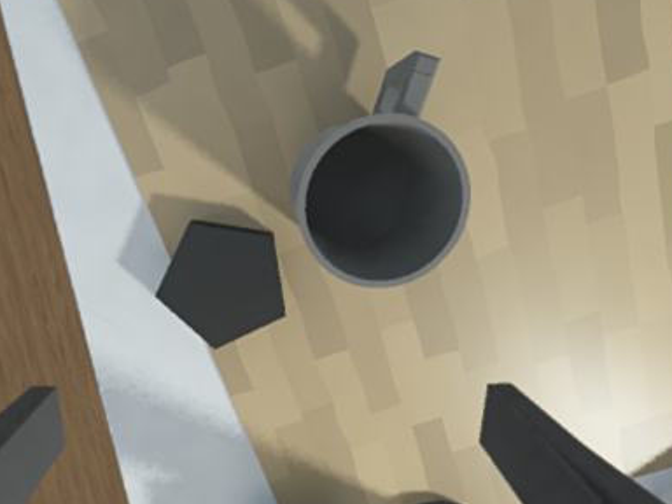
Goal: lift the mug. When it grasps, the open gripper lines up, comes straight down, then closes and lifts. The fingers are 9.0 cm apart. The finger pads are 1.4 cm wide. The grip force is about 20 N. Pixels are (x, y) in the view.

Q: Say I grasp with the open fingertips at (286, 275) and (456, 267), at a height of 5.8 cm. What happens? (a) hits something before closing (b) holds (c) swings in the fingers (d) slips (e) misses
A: d
